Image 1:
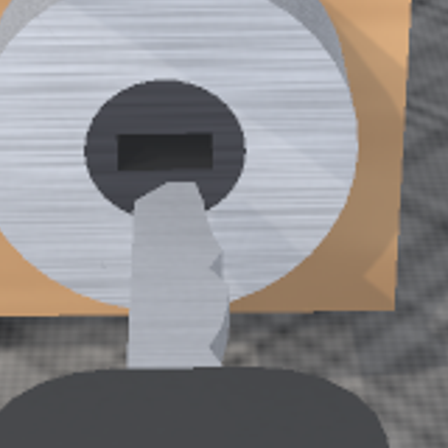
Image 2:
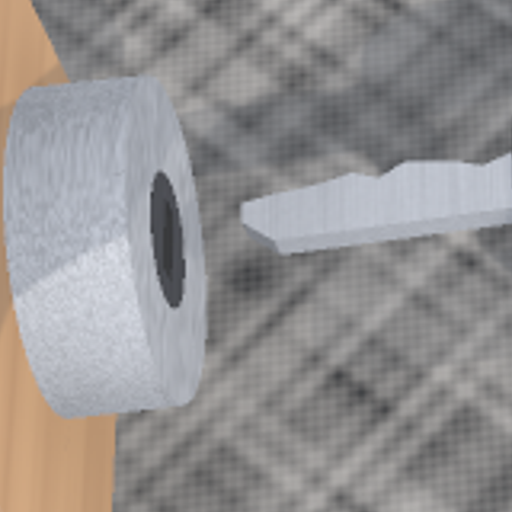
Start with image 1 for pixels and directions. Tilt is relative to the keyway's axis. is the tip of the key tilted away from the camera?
yes
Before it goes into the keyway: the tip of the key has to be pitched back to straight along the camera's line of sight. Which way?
Toward the lens
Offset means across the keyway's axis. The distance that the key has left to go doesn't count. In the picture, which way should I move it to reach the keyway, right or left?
left
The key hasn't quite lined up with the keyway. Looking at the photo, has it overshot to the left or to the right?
It has overshot to the right.
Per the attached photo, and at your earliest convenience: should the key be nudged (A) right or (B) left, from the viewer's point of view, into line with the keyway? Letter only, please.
B
